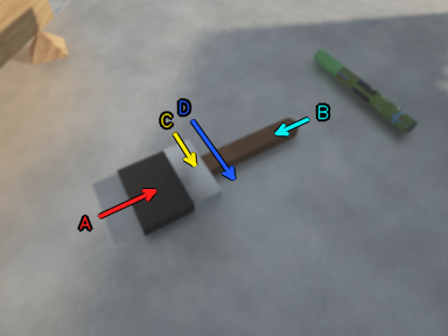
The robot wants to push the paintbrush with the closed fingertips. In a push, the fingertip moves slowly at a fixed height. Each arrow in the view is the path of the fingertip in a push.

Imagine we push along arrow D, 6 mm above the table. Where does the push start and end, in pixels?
From (192, 121) to (233, 178)

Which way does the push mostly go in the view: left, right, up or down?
down

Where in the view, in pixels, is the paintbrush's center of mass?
(198, 169)

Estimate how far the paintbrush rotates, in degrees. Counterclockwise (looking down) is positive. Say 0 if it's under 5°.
-31
